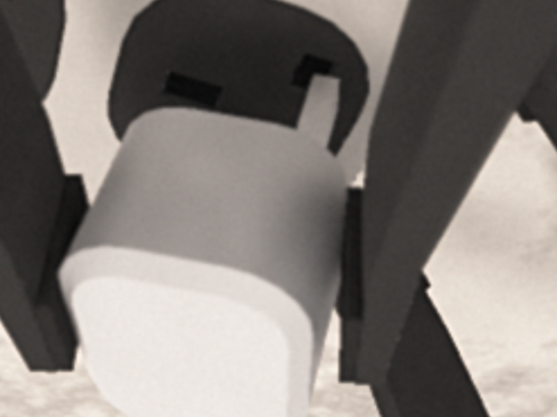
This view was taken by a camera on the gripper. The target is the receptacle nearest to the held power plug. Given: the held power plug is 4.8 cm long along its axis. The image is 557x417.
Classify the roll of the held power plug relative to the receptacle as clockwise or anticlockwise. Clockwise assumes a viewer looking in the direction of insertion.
Anticlockwise
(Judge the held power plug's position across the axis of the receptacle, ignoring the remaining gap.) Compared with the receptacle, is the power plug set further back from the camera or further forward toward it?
Further back
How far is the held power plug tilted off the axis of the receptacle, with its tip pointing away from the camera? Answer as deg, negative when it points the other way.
+1.4
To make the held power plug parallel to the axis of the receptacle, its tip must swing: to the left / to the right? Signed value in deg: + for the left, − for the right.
+10.1
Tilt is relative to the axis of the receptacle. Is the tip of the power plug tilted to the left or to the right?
The tip is tilted to the right.
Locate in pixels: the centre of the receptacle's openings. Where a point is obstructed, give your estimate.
[235, 104]
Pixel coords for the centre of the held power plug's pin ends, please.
[268, 131]
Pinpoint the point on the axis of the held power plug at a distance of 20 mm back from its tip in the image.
[238, 218]
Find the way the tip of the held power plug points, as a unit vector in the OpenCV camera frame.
[0.20, -0.79, 0.58]
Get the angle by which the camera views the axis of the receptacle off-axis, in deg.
44.8
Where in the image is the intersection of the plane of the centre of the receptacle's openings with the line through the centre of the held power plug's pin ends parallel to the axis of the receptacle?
[269, 115]
